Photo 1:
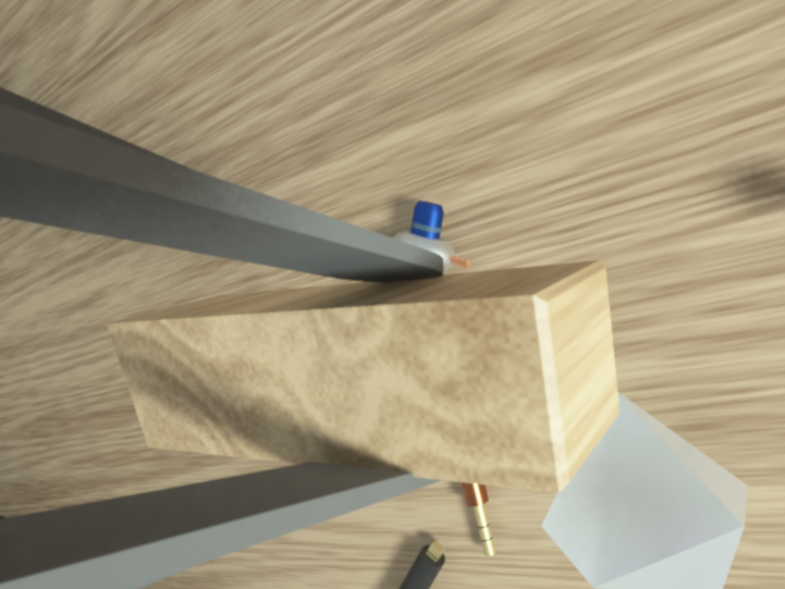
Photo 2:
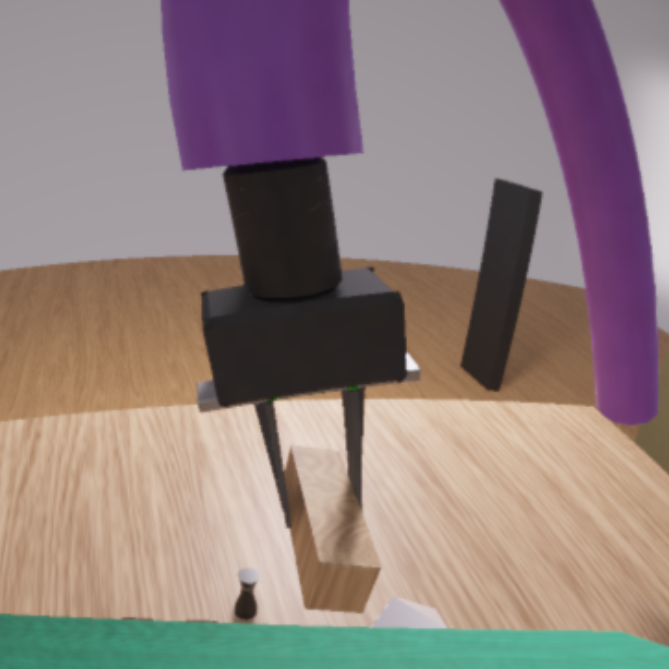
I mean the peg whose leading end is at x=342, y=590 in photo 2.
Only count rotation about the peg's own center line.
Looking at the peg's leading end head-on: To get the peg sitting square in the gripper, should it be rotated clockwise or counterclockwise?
Counterclockwise
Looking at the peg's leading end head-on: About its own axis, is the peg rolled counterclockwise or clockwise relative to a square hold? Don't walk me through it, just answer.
Clockwise
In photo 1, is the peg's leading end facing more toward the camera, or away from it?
Away
